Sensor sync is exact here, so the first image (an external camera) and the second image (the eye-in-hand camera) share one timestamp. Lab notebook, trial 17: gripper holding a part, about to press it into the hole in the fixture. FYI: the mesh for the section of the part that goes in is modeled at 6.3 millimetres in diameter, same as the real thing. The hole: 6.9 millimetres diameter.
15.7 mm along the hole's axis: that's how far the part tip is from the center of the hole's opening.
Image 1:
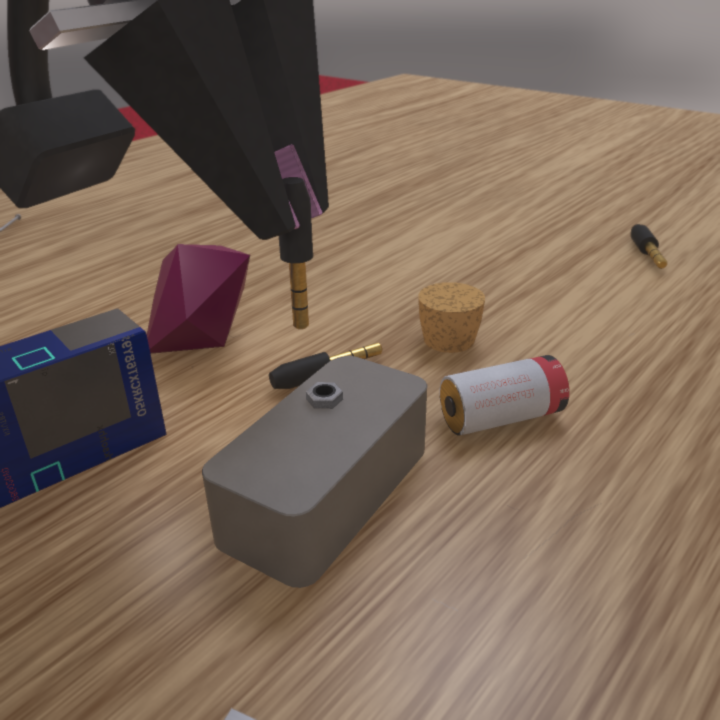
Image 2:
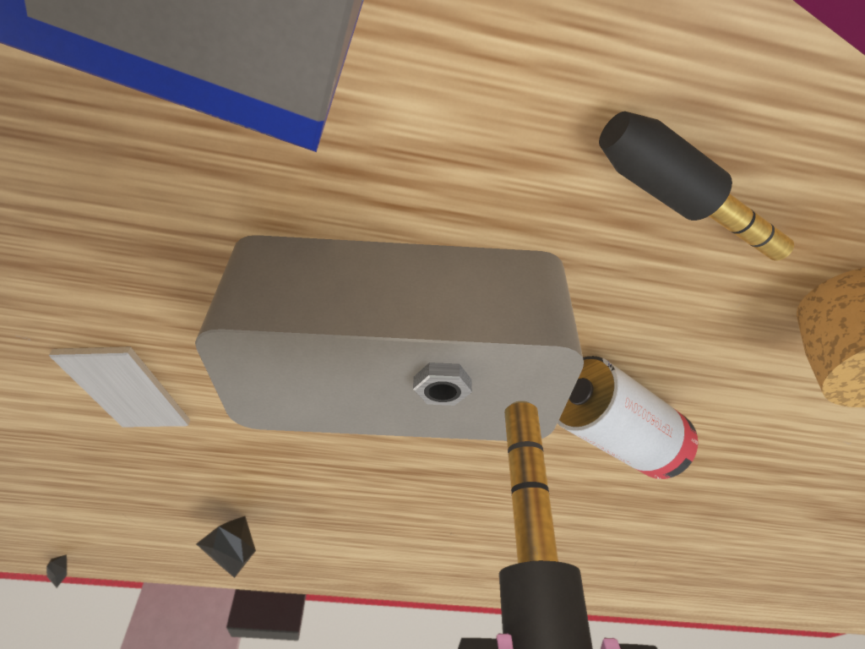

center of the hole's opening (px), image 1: (324, 390)
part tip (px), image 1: (301, 326)
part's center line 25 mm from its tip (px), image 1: (297, 269)
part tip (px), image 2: (520, 407)
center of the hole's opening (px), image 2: (442, 392)
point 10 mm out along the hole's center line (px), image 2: (442, 428)
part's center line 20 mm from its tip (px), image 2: (532, 509)
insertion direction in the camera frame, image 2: [0.02, -0.76, 0.65]
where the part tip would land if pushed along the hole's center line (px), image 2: (514, 343)
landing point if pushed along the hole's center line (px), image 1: (303, 360)
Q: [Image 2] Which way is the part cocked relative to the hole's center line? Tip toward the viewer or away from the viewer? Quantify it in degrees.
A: 0°
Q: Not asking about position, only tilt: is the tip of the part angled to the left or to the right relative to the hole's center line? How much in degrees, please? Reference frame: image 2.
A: 0°
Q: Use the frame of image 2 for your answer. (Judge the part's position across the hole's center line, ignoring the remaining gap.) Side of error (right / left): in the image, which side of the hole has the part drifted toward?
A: Right
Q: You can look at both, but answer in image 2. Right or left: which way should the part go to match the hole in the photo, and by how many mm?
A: Left, 16.5 mm
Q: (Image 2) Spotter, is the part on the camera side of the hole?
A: Yes
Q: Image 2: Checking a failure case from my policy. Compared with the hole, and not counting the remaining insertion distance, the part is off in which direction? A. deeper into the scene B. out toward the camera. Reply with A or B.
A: B
